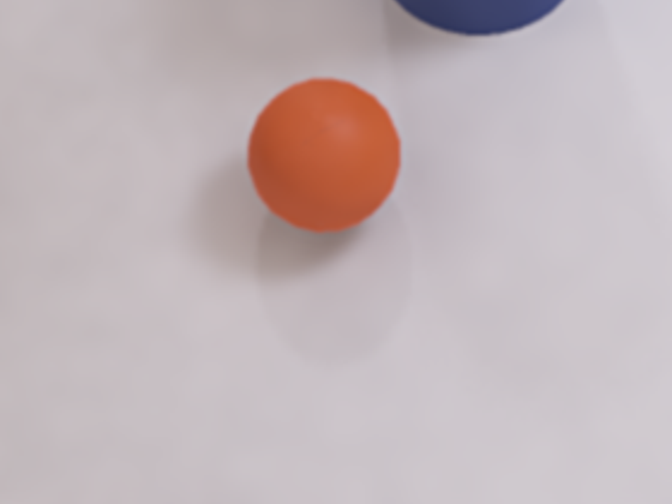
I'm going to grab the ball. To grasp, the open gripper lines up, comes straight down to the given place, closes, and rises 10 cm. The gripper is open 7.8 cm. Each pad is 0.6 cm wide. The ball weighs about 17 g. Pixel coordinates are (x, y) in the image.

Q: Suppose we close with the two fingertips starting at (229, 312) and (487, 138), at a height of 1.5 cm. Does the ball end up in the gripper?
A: No.
